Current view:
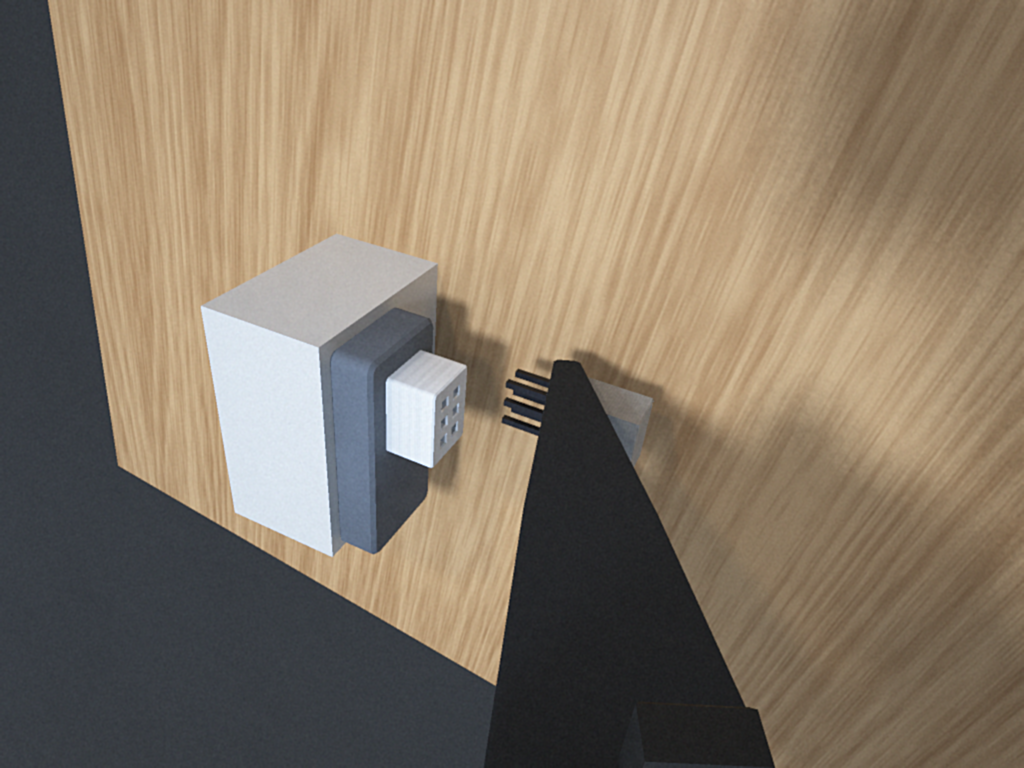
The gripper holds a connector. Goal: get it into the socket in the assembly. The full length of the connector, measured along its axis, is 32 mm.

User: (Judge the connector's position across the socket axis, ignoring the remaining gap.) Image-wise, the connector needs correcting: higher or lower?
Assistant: Lower
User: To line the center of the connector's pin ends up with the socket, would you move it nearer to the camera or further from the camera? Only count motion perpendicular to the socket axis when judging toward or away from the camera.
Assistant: nearer
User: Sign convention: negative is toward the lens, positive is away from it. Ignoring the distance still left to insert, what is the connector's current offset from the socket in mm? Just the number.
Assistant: 13
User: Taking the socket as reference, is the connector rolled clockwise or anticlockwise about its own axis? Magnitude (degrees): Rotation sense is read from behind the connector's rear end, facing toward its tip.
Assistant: 0°
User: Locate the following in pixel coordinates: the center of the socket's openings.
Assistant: (449, 417)
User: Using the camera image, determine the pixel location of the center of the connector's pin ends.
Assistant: (509, 395)
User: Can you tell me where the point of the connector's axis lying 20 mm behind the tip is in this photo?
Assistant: (589, 423)
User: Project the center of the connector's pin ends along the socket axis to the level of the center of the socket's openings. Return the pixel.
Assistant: (482, 386)
